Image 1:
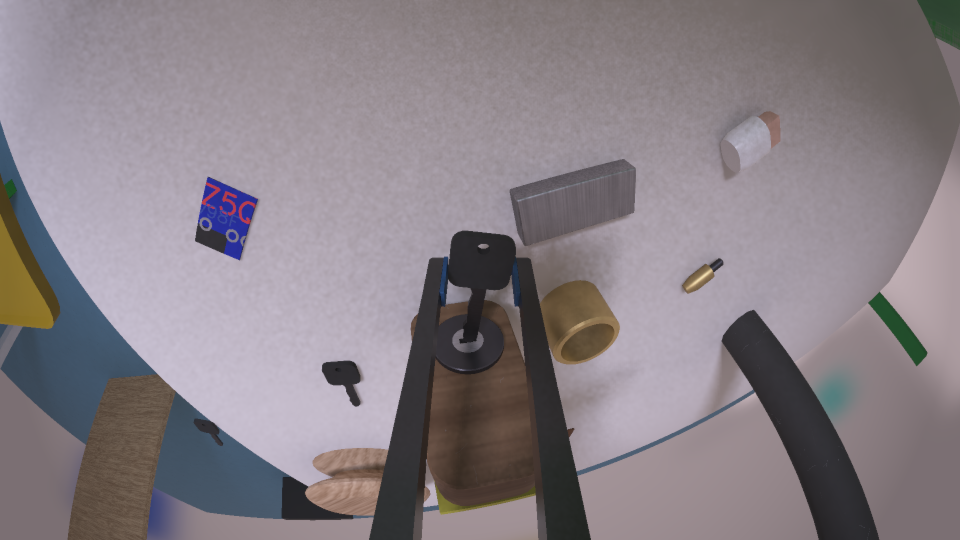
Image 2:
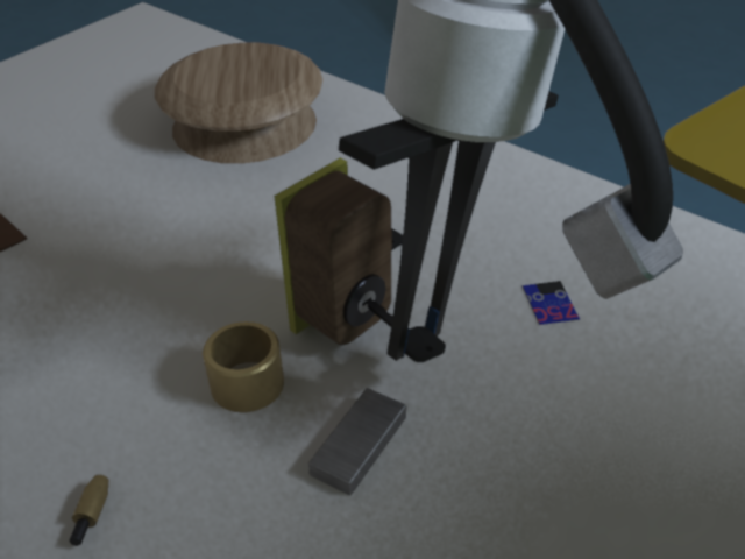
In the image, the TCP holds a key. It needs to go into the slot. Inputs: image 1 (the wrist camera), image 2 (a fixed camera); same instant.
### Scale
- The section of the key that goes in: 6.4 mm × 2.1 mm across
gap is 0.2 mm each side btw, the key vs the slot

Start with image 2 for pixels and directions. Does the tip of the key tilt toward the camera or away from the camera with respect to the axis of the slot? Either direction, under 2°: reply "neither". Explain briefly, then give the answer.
Tip at x=368, y=301
30 mm back along its center line: x=407, y=333
If it were straight, that would be at x=413, y=329
The difference has a component of 2.2 px toward the camera
At about 0.96 px/mm, that's 2.2 / 0.96 = 2.3 mm
Its tail end leans asin(2.3 / 30) = 4° that way, so its tip points away from the camera
Answer: away

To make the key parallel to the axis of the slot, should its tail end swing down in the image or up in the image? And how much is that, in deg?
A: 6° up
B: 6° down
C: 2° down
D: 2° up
A

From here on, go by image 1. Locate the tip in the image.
x=468, y=340

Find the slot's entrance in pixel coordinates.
x=467, y=340

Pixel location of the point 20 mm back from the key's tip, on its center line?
x=474, y=304

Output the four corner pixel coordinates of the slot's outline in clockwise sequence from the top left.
x=458, y=339, x=475, y=336, x=476, y=341, x=459, y=343

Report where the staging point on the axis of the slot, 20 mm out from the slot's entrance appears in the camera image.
x=466, y=305

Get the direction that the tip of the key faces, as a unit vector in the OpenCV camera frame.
[-0.13, 0.77, 0.62]

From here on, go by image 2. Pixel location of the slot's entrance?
x=366, y=301

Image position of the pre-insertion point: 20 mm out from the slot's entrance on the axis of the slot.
x=396, y=320

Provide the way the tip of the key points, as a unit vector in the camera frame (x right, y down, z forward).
[-0.63, -0.51, 0.59]

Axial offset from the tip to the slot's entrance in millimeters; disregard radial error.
1.2 mm

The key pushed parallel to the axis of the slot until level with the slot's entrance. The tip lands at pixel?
x=367, y=300

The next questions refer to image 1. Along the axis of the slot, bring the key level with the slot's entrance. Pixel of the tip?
x=468, y=342

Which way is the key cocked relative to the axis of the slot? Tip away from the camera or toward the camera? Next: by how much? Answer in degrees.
1° toward

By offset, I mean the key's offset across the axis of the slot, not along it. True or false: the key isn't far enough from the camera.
True

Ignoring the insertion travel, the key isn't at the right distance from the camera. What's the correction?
Move it farther from the camera.
